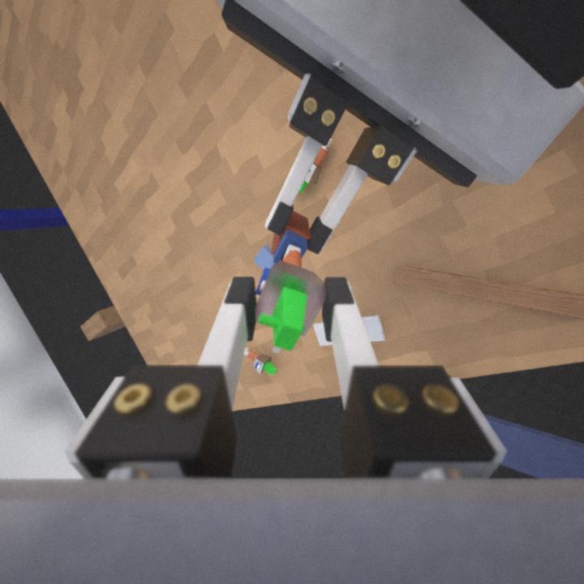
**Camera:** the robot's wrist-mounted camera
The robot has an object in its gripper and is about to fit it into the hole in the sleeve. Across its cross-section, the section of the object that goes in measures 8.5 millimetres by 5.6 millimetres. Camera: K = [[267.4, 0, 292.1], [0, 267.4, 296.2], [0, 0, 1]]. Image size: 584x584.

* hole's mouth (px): (290, 255)
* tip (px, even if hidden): (291, 254)
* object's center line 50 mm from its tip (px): (288, 322)
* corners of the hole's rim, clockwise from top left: (288, 244), (300, 250), (291, 265), (279, 260)
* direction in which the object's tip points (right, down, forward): [0.02, -0.55, 0.84]
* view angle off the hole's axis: 24.0 degrees
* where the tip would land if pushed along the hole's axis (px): (291, 252)
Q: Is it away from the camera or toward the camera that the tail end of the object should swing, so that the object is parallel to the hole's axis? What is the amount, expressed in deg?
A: toward, 0.6 degrees
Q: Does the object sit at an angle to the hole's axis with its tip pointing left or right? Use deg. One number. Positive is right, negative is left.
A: +0.9
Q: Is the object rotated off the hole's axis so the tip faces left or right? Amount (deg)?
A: right, 0.9 degrees
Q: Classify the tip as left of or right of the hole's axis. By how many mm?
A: right, 1 mm
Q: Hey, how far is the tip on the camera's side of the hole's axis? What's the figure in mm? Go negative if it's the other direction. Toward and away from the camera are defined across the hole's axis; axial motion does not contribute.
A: +1
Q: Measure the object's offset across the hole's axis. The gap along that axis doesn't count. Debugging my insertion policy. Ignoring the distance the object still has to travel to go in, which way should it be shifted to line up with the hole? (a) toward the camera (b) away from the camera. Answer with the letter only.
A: b
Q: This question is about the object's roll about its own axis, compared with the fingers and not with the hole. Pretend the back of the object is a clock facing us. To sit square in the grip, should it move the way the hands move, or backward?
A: It should move backward, 21.4°.
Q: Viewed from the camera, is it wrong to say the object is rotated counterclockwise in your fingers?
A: Yes
